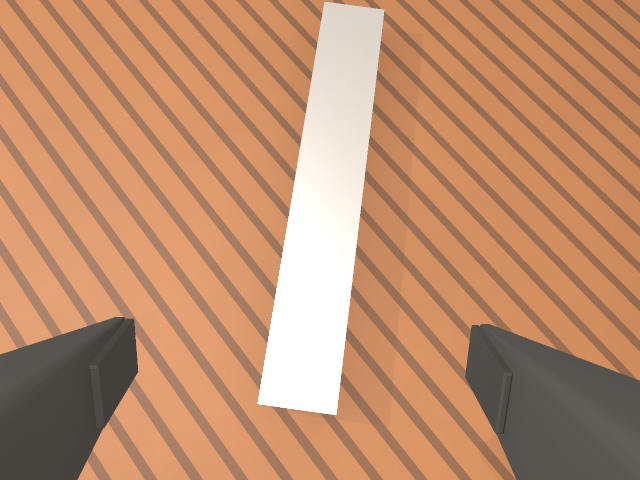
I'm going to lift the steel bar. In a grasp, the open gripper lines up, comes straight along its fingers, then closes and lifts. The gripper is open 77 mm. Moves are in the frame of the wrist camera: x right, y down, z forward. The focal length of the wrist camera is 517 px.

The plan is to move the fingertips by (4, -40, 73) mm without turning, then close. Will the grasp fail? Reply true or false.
true

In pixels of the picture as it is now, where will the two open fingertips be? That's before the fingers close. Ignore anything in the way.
(215, 198) and (421, 203)

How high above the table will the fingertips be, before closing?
21 mm

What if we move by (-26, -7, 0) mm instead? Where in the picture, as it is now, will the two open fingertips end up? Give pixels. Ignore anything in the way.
(24, 313) and (356, 319)

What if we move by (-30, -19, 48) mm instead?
(95, 255) and (333, 260)

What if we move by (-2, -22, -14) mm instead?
(103, 249) and (478, 257)

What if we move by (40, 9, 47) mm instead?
(311, 344) and (547, 349)

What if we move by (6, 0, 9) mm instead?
(175, 337) and (482, 343)

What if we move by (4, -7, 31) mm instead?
(188, 298) and (452, 303)

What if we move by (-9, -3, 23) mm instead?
(132, 315) and (411, 321)
